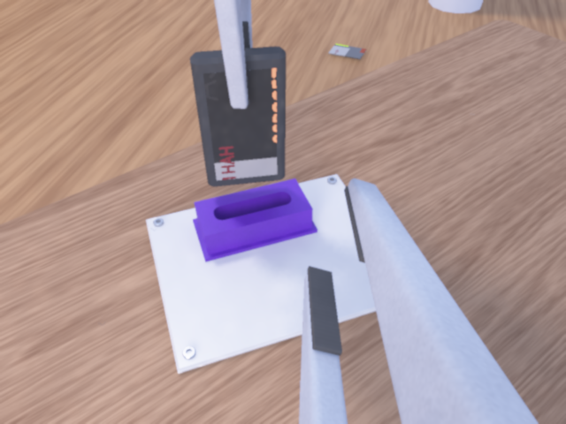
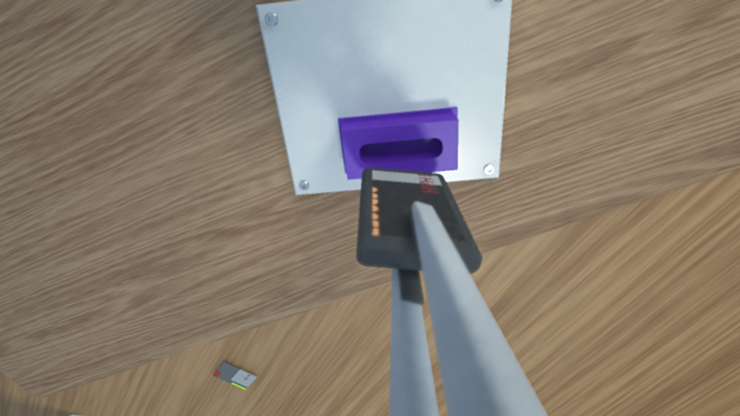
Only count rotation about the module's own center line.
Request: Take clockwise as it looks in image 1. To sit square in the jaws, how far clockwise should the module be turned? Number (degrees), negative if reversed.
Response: 14

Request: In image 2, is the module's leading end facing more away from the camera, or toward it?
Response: Away
